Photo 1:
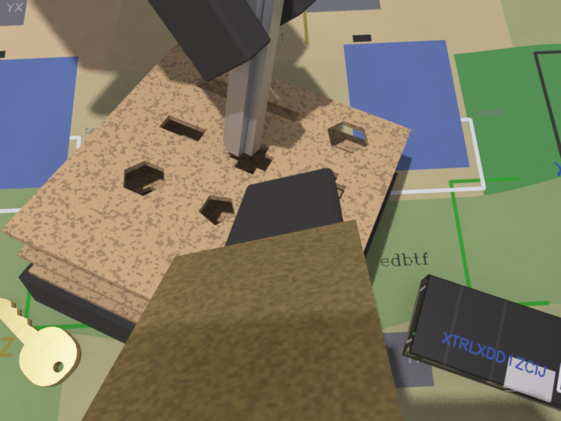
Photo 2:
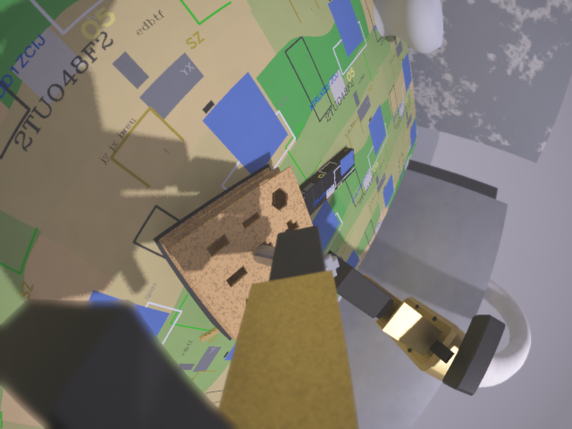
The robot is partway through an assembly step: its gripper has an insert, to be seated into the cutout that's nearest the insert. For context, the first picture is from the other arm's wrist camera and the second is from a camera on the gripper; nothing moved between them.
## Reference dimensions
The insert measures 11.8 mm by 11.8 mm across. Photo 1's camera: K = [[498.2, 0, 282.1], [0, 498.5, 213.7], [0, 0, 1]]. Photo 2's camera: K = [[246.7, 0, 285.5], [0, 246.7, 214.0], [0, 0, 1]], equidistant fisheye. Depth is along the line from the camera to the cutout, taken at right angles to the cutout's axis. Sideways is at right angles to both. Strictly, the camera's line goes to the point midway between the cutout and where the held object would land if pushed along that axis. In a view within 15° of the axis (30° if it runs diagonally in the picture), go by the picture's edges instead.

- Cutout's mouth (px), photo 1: (251, 156)
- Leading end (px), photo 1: (241, 146)
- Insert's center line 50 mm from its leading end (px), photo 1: (258, 6)
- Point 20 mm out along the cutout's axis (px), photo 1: (255, 113)
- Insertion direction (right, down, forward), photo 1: [-0.11, 0.57, 0.82]
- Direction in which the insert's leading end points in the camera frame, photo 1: [-0.16, 0.67, 0.73]
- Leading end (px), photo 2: (261, 254)
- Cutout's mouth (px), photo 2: (266, 251)
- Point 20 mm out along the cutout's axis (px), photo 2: (286, 258)
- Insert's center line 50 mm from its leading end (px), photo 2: (314, 264)
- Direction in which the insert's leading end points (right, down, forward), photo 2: [-0.61, 0.02, 0.79]
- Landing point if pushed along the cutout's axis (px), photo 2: (260, 254)
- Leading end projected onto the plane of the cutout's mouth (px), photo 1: (241, 148)

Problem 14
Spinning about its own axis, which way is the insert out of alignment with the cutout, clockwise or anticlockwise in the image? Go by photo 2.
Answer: It's out clockwise.

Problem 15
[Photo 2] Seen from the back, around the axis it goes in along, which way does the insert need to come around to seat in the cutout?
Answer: Counterclockwise

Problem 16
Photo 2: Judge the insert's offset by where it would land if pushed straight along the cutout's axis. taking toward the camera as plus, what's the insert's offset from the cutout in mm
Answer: +4.1 mm

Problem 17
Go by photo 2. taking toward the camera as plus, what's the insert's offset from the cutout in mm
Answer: +4.1 mm

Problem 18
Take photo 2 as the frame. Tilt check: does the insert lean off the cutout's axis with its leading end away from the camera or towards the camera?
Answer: Away

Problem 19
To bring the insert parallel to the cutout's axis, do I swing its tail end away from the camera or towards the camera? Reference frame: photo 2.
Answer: Away

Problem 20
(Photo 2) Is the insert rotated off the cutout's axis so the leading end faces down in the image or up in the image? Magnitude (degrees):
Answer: Down, 5°
